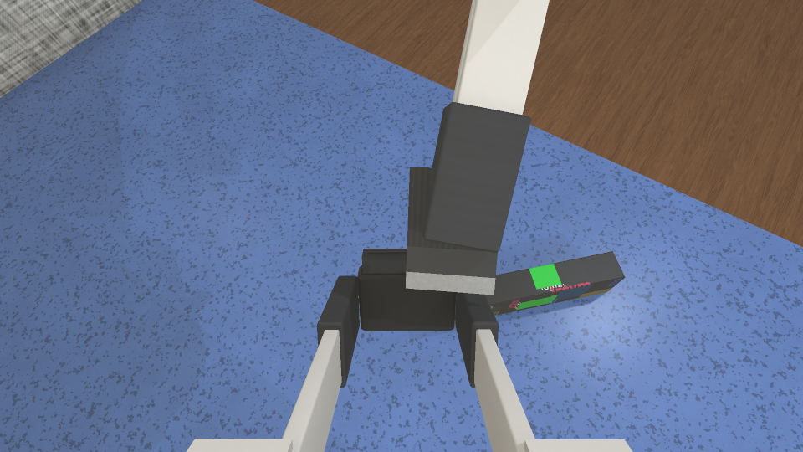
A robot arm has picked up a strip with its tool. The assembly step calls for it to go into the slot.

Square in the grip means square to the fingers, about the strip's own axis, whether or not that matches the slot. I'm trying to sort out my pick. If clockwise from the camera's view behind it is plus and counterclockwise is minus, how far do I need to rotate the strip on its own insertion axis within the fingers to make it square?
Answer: -7°
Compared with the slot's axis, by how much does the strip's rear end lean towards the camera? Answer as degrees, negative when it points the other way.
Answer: -11
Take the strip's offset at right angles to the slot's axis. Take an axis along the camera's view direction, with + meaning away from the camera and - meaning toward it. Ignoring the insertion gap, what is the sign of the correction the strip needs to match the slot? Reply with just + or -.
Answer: +
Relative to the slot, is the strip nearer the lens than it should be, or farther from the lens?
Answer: Nearer
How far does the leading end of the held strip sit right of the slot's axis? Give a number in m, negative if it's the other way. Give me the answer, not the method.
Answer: 0.011
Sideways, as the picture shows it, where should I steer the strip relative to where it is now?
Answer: Further left
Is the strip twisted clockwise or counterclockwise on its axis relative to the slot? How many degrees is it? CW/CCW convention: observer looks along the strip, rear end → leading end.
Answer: clockwise, 7°
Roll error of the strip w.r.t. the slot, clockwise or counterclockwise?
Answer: clockwise
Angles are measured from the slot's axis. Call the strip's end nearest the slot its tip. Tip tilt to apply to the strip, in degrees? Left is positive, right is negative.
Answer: -2°
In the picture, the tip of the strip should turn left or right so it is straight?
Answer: right
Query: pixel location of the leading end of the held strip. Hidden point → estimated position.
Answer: (449, 291)
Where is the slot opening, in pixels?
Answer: (407, 252)
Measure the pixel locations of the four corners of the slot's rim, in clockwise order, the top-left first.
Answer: (368, 251), (445, 250), (445, 254), (368, 254)
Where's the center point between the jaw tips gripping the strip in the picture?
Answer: (457, 239)
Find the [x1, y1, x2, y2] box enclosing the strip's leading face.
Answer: [406, 287, 493, 295]
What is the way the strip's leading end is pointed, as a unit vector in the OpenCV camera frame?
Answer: [-0.03, 0.98, 0.21]
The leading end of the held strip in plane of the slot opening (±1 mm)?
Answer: yes
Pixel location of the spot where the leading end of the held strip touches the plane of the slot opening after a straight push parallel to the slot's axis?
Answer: (449, 292)
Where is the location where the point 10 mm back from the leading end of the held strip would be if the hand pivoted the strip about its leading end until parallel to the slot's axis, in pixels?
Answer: (450, 251)
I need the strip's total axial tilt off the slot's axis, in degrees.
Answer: 11°
